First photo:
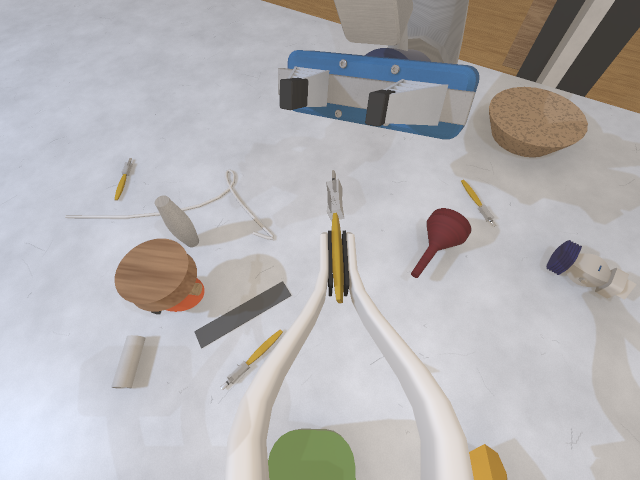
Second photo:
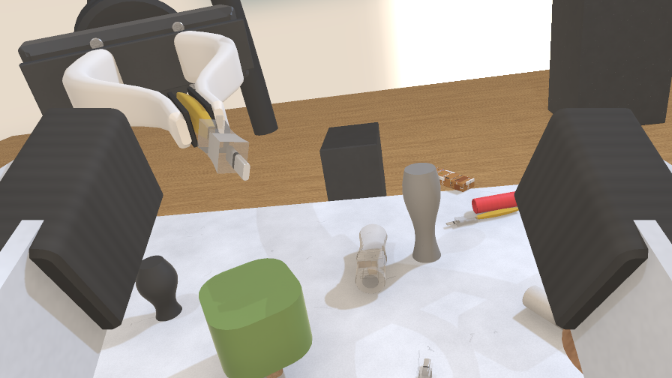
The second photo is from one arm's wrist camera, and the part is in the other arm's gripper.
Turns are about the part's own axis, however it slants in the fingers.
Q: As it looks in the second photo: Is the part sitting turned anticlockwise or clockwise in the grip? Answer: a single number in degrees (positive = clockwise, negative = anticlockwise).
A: 19.3
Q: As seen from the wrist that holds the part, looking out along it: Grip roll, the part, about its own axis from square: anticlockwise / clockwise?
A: Anticlockwise
